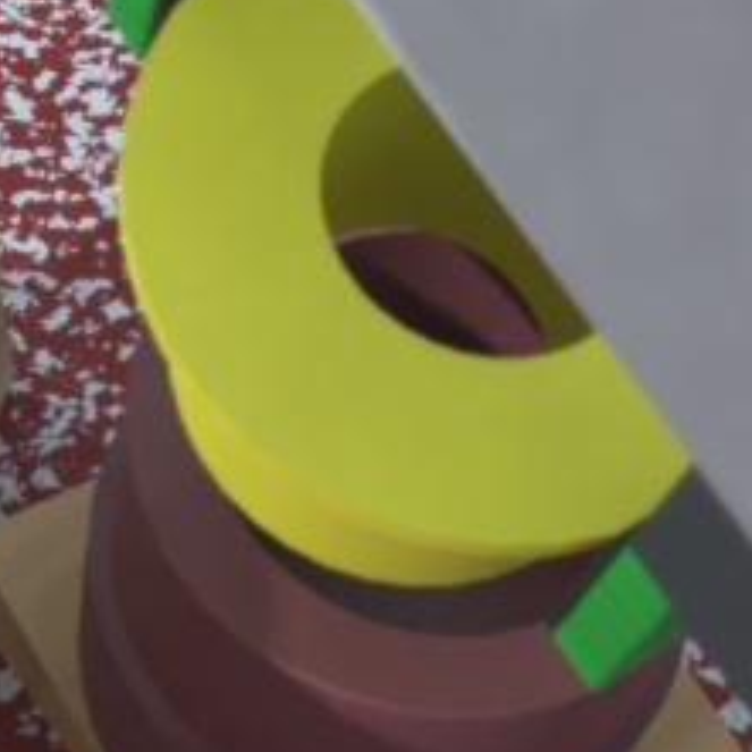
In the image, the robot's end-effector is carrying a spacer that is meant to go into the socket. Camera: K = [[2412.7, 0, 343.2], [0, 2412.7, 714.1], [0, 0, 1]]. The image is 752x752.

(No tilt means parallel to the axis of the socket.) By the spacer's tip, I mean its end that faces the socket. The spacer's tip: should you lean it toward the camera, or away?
toward
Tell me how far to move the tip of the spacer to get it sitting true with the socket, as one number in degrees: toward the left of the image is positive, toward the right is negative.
-5°
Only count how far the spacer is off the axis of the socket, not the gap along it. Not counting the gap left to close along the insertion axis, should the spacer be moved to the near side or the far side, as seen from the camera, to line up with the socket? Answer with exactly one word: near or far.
far
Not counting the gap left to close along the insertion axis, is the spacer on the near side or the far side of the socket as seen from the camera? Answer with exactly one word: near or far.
near
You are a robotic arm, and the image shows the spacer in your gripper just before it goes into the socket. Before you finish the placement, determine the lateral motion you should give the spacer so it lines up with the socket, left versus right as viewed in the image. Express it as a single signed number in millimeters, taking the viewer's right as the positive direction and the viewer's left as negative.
+4 mm
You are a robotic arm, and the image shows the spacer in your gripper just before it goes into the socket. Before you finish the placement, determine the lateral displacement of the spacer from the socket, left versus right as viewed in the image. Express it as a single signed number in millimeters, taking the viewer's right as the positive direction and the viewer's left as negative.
-4 mm
